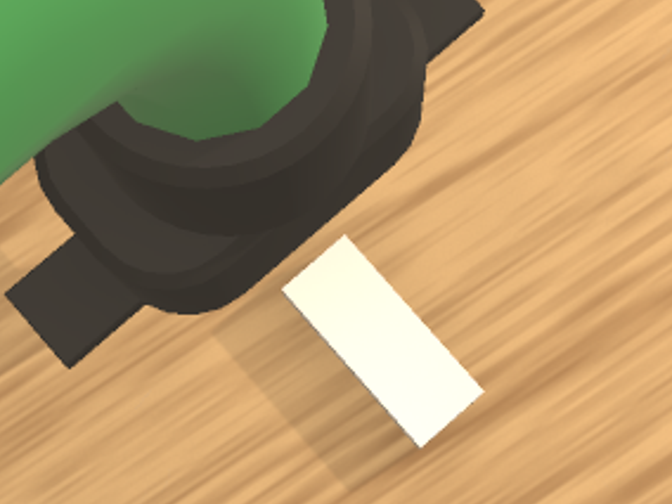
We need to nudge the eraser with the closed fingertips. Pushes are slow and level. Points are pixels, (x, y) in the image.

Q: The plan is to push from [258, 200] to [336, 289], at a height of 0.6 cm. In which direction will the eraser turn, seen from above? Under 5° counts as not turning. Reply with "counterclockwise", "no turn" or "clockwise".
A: no turn
